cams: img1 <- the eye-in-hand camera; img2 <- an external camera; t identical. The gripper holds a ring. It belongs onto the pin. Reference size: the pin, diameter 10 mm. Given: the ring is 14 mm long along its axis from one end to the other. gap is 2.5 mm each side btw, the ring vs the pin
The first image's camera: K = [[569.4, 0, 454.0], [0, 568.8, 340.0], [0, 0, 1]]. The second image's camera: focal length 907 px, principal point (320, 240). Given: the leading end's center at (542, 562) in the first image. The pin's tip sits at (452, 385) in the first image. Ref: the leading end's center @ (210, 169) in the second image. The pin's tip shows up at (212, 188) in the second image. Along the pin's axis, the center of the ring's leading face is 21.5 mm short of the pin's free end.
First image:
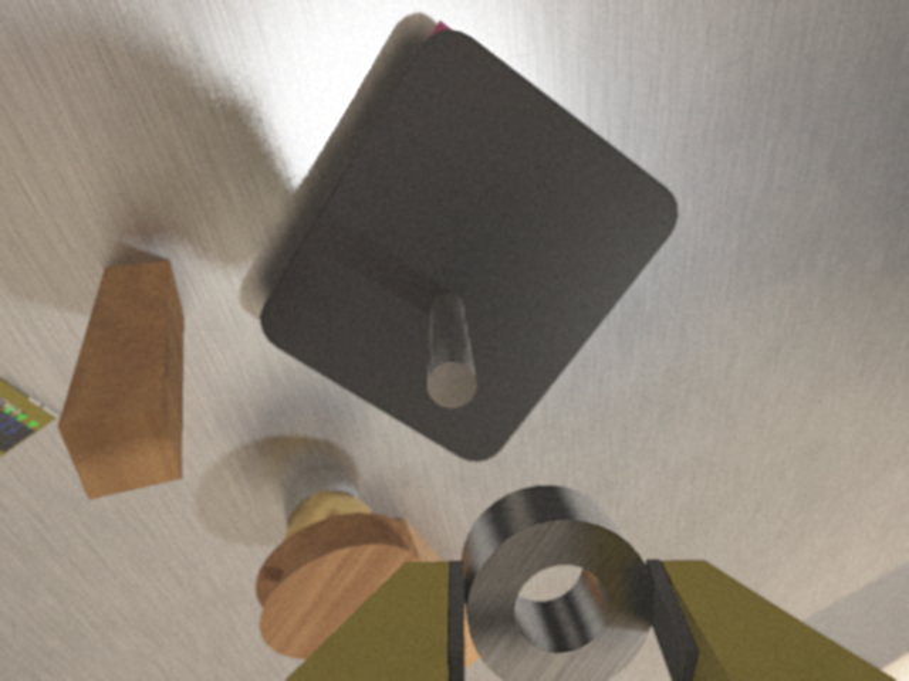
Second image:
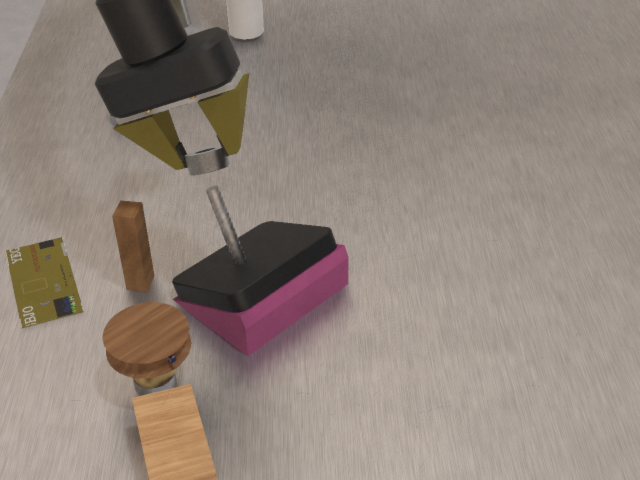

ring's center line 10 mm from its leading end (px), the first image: (555, 595)
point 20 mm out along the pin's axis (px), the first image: (454, 430)
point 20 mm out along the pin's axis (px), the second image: (202, 163)
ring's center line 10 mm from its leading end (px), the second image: (206, 156)
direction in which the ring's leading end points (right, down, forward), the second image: [0.23, 0.95, 0.22]
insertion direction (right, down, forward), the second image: [0.30, 0.88, 0.36]
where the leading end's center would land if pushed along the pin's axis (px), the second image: (220, 197)
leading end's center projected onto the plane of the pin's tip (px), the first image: (525, 495)

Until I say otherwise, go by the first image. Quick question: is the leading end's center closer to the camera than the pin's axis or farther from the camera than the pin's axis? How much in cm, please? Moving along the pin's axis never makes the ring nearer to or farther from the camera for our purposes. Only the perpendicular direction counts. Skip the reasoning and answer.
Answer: farther, 2.81 cm

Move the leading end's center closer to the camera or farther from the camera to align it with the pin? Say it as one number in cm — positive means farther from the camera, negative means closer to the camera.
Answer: -2.81

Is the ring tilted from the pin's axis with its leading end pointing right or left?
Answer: left

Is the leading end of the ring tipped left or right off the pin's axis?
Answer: left

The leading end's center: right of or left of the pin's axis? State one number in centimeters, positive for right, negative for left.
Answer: +1.08

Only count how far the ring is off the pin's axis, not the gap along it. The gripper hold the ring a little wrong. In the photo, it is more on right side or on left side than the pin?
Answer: Right side

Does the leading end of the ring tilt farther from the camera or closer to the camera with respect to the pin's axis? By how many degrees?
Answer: farther, 9°

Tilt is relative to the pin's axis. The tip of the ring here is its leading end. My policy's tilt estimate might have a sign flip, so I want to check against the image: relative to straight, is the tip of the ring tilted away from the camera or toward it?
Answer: The tip is tilted away from the camera.

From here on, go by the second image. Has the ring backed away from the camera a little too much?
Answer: No

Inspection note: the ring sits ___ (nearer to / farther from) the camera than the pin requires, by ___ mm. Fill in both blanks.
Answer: Nearer to, 29.9 mm
